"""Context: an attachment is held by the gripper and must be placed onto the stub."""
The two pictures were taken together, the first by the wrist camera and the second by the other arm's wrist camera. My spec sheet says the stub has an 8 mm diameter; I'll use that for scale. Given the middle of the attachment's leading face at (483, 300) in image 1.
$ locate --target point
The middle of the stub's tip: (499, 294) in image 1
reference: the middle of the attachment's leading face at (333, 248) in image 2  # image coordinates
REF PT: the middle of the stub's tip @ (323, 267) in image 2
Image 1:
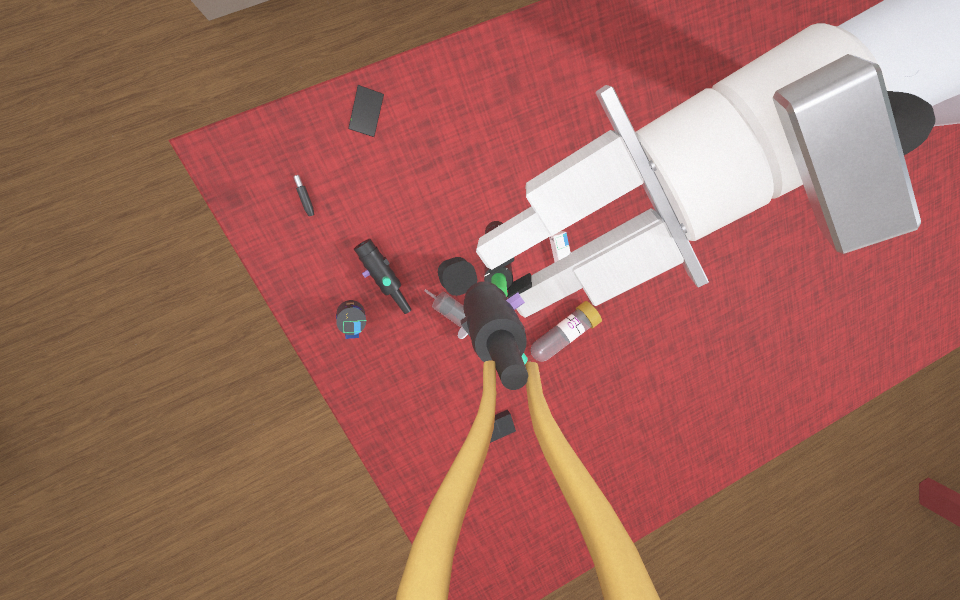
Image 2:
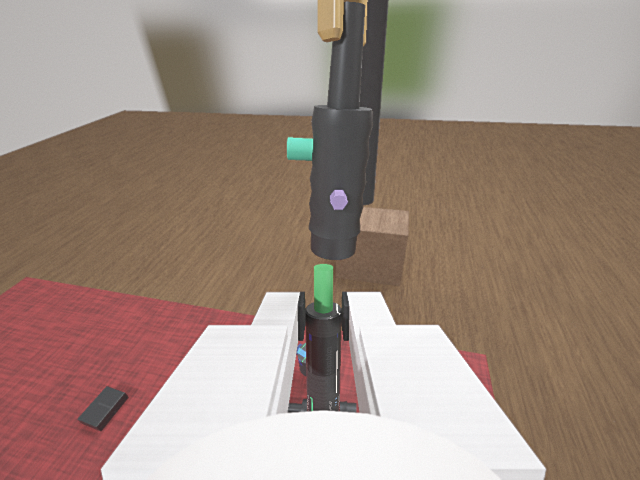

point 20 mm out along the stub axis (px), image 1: (500, 312)
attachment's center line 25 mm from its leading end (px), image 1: (490, 316)
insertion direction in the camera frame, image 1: [0.02, -0.43, 0.90]
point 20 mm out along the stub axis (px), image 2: (323, 220)
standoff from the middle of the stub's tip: 6 mm
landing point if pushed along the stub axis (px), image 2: (332, 261)
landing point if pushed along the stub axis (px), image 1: (483, 295)
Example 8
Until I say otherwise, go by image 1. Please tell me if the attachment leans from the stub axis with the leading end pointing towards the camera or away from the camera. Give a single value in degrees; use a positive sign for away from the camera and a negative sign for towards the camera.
8
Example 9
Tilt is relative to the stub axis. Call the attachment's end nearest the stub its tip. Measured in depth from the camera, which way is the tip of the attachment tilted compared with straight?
Away from the camera
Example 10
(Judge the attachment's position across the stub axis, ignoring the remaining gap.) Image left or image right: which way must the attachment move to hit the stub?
Image right
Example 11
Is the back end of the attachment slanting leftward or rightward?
It slants rightward.
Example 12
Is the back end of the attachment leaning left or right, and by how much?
Right, 8°
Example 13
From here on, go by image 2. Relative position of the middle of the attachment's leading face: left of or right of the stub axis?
right
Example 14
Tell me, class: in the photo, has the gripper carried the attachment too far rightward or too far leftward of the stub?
It has carried it too far rightward.
